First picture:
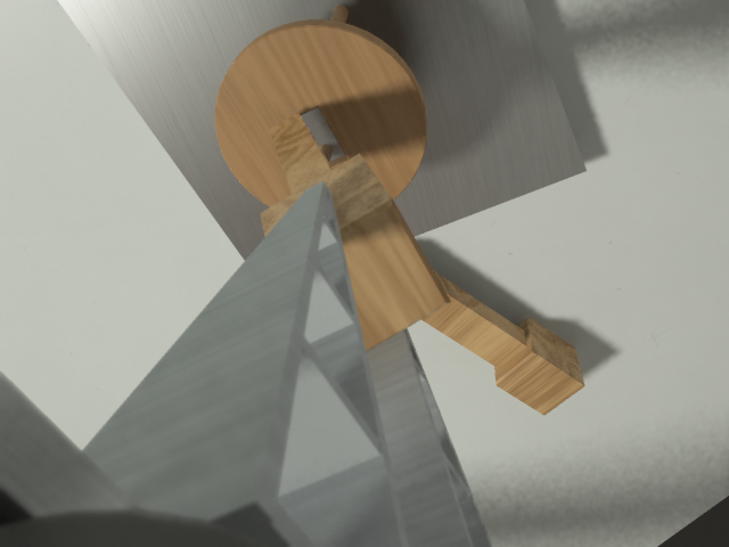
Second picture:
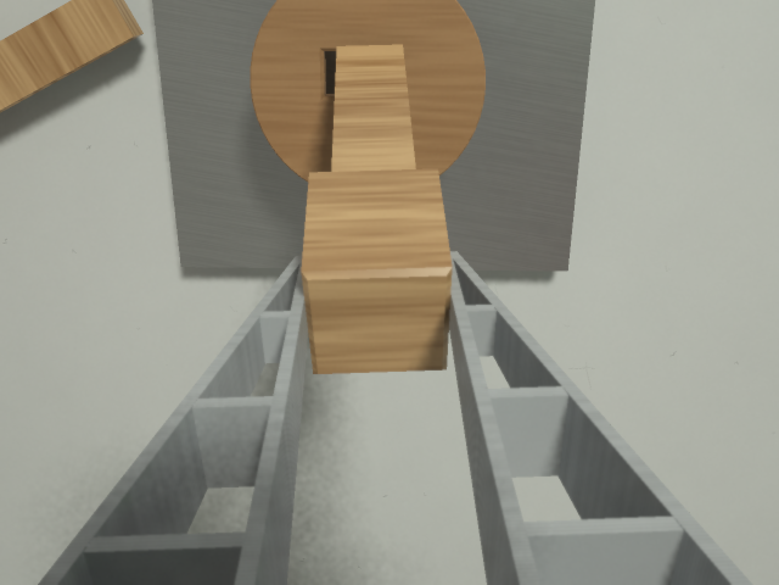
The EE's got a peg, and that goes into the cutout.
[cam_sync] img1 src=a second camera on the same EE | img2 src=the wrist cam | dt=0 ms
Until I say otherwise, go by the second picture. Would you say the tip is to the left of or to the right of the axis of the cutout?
right
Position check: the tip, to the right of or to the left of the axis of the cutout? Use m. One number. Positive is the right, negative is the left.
0.0035
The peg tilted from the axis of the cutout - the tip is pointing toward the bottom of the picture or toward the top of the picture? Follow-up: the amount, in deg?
up, 19°
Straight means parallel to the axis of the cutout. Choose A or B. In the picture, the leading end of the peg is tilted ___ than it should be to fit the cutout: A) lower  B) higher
B
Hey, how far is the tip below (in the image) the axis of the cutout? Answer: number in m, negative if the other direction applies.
-0.0035
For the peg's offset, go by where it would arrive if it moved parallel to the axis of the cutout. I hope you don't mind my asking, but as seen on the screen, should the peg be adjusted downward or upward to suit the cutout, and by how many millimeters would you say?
Downward, 3.5 mm
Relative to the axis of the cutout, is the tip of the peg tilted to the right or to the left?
left
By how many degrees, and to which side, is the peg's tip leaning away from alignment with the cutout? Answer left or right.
3 degrees, left
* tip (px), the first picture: (298, 144)
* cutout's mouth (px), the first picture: (315, 143)
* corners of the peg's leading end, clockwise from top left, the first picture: (268, 129), (298, 111), (327, 159), (298, 177)
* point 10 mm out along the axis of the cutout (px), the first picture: (311, 158)
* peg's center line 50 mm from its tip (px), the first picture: (322, 196)
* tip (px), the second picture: (370, 63)
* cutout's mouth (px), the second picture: (358, 74)
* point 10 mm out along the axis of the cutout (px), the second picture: (356, 79)
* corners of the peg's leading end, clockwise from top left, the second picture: (336, 46), (402, 44), (402, 80), (338, 82)
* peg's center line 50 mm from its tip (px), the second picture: (373, 163)
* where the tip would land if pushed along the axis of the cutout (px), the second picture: (371, 61)
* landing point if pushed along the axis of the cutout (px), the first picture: (300, 138)
